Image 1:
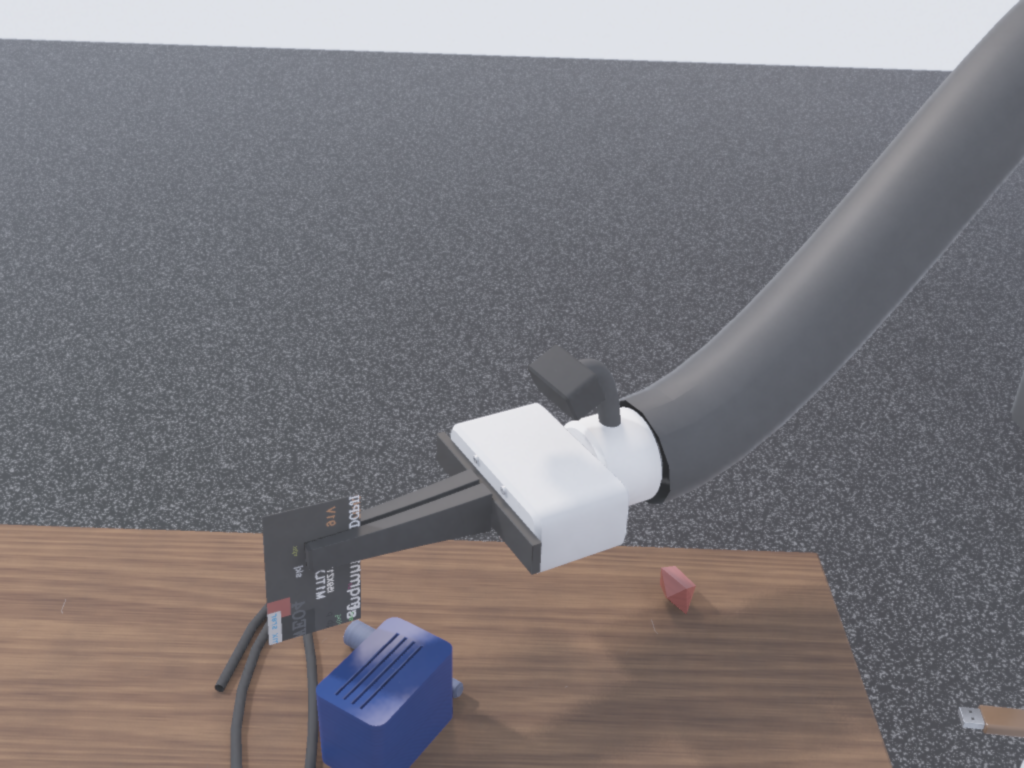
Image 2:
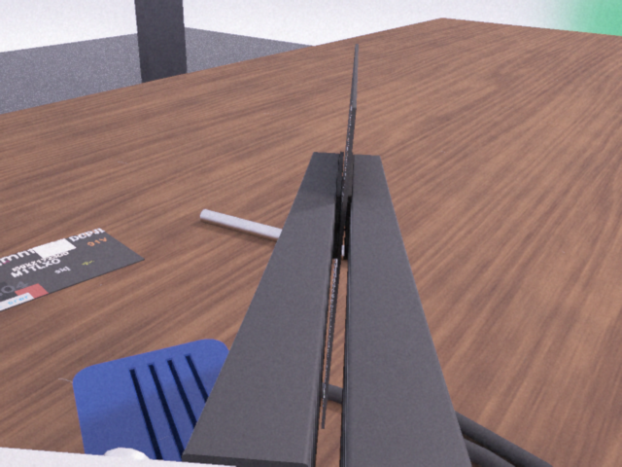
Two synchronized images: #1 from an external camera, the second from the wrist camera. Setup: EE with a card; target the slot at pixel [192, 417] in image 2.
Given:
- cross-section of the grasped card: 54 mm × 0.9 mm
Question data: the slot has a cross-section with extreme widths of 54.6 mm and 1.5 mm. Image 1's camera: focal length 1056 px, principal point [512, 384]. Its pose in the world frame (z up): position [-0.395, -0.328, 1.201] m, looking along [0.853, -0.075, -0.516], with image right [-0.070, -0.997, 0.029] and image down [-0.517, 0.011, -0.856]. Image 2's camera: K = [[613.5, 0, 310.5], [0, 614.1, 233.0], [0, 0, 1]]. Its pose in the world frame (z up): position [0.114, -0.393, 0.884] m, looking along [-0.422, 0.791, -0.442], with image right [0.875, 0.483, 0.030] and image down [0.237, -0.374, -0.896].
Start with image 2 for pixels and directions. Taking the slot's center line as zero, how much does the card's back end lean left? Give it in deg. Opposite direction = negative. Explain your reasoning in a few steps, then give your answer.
Tip at [327, 359]
50 mm back along its center line: [342, 210]
If it were straight, that would be at [335, 204]
The difference has a component of 5.1 px right
At about 3.84 px/mm, that's 5.1 / 3.84 = 1.3 mm
Its back end leans asin(1.3 / 50) = 1° that way, so its tip points left
Answer: -1
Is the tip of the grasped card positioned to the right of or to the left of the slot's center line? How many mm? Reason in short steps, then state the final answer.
Tip at [327, 359], slot at [192, 417]
Gap along the axis ≈ 5.7 mm
Pushed straight in, it lands at [327, 374]
Its miss has a component of 134.4 px right
Scale that way ≈ 3.5 px/mm
Offset = 134.4 / 3.5 = 38.4 mm
Answer: 38.4 mm right
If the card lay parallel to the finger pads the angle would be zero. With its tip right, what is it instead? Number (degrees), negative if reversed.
-2
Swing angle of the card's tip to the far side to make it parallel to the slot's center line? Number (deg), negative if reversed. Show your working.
Tip at [327, 359]
50 mm back along its center line: [342, 210]
If it were straight, that would be at [335, 204]
The difference has a component of 5.2 px to the near side
At about 1.63 px/mm, that's 5.2 / 1.63 = 3.2 mm
Its back end leans asin(3.2 / 50) = 4° that way, so its tip points to the far side
Answer: -4
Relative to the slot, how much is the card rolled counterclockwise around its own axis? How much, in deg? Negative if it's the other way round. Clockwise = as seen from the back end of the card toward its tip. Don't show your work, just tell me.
-29
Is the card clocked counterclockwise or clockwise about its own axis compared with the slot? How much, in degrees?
29 deg clockwise
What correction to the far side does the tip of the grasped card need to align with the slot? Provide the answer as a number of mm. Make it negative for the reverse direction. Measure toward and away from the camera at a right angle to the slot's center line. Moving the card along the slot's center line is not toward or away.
-16.3
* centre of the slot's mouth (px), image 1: [376, 667]
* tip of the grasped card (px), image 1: [315, 631]
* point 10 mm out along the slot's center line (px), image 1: [375, 654]
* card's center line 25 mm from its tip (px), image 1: [314, 596]
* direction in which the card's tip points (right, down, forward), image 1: [-0.06, 0.88, 0.46]
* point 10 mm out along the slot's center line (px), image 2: [190, 388]
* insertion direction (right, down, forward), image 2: [-0.03, 0.90, 0.44]
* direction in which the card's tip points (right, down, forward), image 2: [-0.06, 0.87, 0.50]
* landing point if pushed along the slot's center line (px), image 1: [316, 638]
